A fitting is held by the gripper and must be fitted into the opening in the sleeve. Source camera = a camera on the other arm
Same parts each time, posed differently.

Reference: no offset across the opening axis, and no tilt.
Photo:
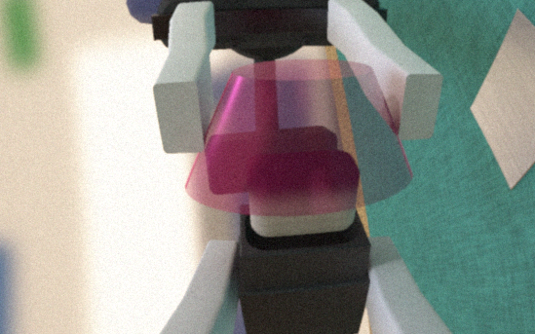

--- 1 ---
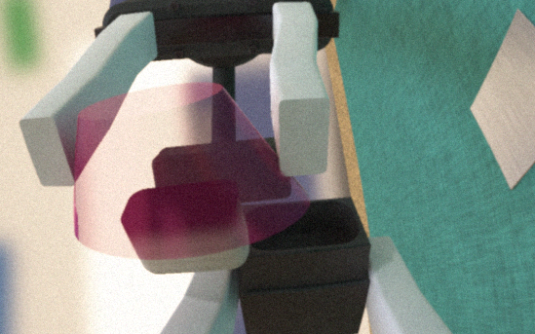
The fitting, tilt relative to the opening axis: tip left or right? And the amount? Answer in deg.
right, 5.9°
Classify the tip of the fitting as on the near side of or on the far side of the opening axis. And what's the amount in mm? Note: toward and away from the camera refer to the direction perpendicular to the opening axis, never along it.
near side, 7.6 mm
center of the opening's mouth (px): [301, 224]

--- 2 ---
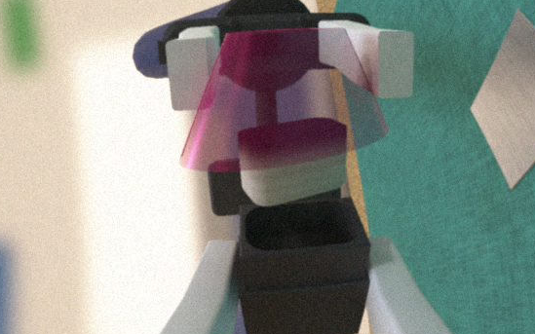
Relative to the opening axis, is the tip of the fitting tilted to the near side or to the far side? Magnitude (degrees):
near side, 10.5°
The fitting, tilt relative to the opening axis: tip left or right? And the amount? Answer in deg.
right, 2.4°
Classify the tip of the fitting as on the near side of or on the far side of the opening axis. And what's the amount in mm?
far side, 3.8 mm
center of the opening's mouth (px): [301, 224]

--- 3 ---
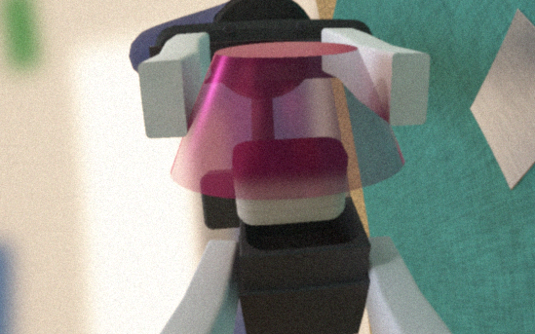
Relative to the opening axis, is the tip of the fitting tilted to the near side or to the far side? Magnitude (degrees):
near side, 1.9°
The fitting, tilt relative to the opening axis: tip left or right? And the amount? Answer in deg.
right, 0.7°
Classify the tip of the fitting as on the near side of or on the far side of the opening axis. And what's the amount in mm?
near side, 0.5 mm
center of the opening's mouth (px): [301, 224]

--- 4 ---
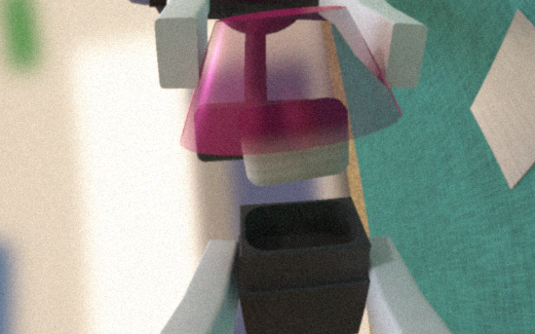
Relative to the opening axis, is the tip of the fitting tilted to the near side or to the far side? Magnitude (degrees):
near side, 2.3°
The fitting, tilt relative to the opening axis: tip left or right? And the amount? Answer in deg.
right, 5.5°
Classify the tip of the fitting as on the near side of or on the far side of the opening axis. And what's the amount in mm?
far side, 6.9 mm
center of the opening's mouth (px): [301, 224]
